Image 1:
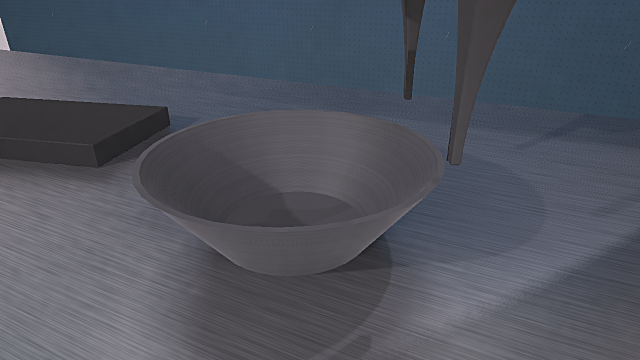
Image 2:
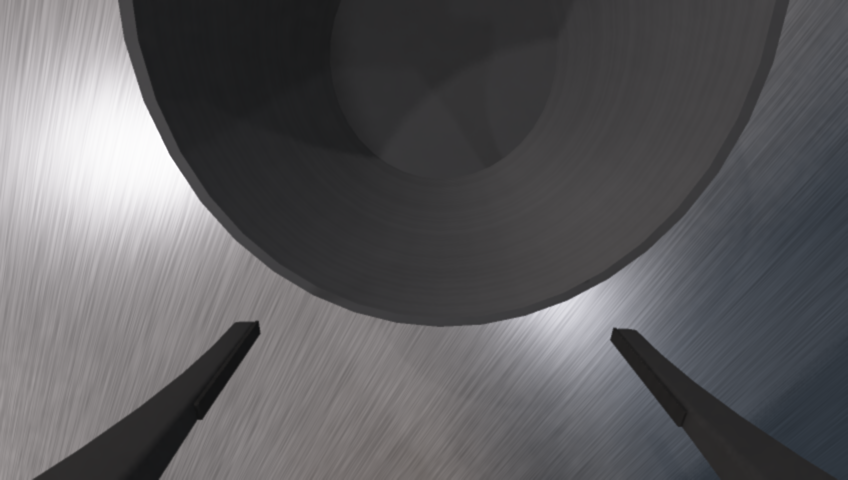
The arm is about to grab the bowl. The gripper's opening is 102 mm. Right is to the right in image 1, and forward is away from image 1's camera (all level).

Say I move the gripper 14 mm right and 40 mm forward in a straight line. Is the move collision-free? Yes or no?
Yes
